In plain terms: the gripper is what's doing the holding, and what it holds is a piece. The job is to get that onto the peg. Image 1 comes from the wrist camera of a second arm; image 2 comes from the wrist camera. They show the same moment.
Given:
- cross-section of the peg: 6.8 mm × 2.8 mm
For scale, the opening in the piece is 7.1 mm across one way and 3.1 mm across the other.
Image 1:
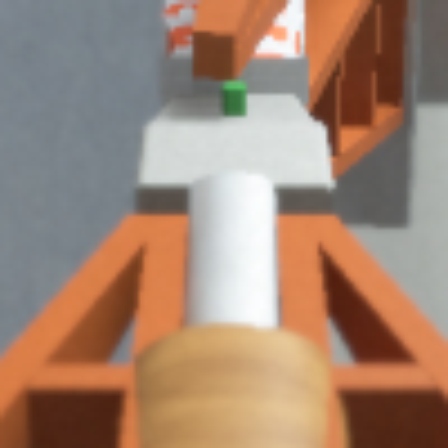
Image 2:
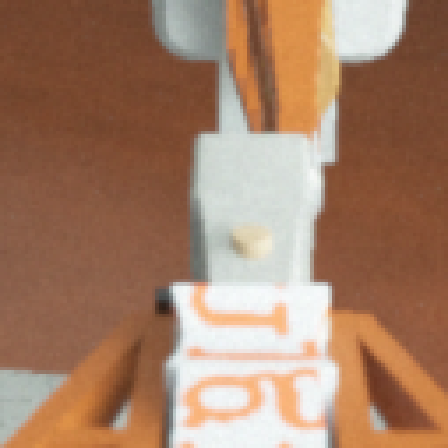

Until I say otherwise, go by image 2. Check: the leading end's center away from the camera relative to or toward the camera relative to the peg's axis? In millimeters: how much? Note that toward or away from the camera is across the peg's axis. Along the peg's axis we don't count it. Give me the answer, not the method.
0 mm

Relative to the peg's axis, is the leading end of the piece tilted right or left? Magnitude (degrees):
0°

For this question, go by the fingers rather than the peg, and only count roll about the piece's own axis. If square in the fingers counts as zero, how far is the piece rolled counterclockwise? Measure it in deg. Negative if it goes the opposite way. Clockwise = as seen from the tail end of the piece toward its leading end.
0

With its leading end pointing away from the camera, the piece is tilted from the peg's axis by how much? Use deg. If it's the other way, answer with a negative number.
0
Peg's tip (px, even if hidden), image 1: (231,185)
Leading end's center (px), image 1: (234,254)
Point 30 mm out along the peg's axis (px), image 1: (231,64)
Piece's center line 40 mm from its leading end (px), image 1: (233,90)
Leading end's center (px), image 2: (251,200)
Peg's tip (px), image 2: (308,199)
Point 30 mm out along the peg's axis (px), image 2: (318,351)
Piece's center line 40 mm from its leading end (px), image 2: (249,416)
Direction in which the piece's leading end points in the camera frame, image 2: [0.01, -0.55, 0.83]
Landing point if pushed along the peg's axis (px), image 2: (251,197)
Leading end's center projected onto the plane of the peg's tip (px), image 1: (234,257)

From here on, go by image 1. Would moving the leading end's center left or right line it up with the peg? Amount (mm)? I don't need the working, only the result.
0 mm
